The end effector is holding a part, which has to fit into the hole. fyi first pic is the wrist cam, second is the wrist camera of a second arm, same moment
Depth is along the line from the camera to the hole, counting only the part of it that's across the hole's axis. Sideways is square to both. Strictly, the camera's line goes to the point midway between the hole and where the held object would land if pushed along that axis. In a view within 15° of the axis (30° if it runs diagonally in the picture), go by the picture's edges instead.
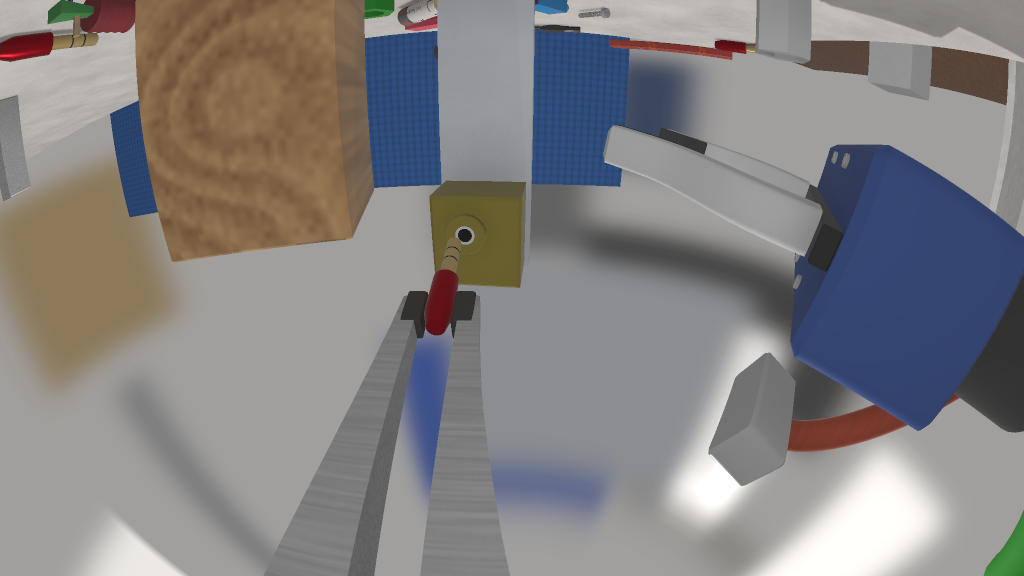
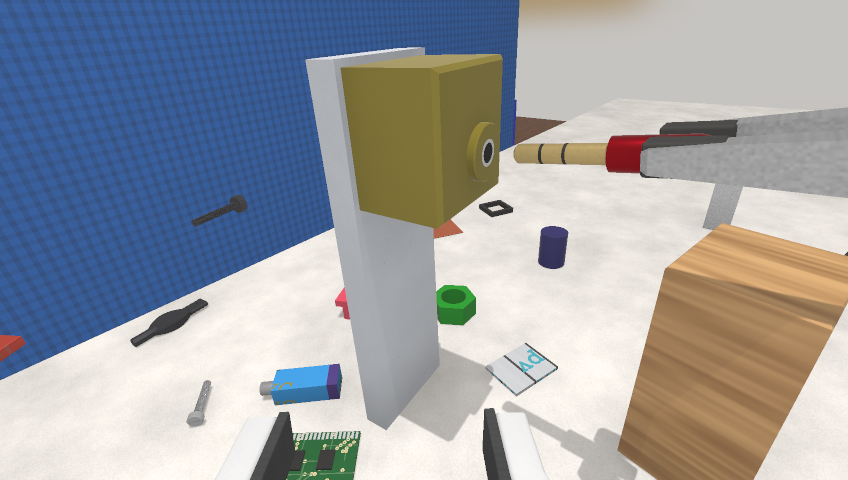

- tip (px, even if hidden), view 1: (454, 242)
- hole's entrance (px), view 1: (464, 235)
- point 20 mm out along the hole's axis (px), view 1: (455, 252)
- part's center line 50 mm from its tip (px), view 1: (438, 312)
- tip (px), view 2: (516, 153)
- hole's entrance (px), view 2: (488, 152)
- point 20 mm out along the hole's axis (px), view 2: (546, 159)
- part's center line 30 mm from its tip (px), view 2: (611, 154)
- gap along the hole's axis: 9.0 mm
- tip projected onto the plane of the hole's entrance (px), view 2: (491, 150)
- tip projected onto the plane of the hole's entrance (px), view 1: (458, 235)

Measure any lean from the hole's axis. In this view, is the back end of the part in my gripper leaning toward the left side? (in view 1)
No

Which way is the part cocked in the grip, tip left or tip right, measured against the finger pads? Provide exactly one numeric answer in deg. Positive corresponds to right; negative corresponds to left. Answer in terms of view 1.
0

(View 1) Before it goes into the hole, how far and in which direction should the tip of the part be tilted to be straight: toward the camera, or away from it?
4° away from the camera

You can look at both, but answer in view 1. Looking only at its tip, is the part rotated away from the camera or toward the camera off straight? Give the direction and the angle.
Toward the camera, 4°

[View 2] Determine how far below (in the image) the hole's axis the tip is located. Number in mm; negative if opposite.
-0.9

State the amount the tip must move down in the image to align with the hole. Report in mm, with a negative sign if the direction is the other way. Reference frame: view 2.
0.9
